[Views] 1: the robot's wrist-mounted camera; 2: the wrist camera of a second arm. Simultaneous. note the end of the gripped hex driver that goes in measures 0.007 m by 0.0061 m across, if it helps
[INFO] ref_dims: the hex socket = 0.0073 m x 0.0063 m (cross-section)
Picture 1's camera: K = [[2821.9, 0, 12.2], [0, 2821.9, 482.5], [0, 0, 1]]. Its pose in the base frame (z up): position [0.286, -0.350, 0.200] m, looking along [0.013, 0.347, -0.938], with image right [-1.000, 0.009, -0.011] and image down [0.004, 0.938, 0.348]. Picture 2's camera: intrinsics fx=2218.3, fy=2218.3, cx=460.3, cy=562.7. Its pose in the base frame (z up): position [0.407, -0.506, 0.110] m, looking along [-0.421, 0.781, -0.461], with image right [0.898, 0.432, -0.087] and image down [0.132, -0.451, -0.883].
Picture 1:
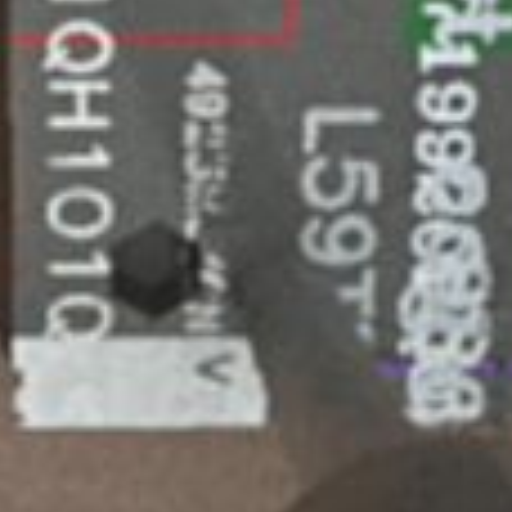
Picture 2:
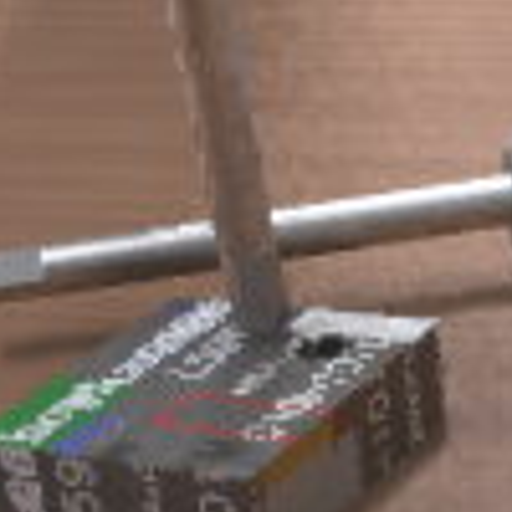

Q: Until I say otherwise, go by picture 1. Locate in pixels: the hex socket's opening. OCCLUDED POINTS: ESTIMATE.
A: (155, 270)

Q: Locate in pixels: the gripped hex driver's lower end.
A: (286, 303)

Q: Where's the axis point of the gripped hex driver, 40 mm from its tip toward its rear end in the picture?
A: (353, 446)

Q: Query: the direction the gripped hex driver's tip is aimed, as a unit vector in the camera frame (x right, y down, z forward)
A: [0.00, -0.26, 0.97]

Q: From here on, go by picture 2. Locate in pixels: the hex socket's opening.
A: (321, 349)

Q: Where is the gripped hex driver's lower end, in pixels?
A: (263, 325)

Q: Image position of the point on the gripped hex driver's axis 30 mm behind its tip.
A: (215, 89)

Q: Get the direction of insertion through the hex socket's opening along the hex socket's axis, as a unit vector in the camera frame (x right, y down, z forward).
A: [0.09, 0.88, 0.46]

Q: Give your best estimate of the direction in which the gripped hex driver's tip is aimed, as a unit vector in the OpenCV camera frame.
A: [0.14, 0.84, 0.53]

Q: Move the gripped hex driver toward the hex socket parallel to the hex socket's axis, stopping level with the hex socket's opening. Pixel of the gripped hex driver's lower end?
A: (265, 336)

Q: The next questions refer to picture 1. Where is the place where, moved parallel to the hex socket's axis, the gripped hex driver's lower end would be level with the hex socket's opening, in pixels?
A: (284, 298)

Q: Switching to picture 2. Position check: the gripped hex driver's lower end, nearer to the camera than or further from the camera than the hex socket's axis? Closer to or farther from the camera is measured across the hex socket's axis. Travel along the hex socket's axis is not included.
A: further

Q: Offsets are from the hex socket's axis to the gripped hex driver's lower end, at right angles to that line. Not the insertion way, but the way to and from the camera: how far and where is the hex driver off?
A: 6.5 mm too far from the camera

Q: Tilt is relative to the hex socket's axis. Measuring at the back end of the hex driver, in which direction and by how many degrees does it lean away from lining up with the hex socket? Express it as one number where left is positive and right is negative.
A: +3°

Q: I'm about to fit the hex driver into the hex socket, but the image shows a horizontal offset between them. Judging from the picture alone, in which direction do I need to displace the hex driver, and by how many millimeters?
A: Right, 6.5 mm.

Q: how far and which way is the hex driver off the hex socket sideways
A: 6.5 mm left

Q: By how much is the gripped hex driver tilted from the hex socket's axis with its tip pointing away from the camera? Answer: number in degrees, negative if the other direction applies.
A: 4

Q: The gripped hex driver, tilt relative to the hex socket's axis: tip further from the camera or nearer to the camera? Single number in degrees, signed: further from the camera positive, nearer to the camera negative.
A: 4

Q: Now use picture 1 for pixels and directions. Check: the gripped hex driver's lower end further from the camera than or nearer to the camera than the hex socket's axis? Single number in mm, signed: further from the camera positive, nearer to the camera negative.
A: 3.8

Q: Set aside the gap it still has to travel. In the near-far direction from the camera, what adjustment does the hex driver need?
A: Move it nearer the camera.
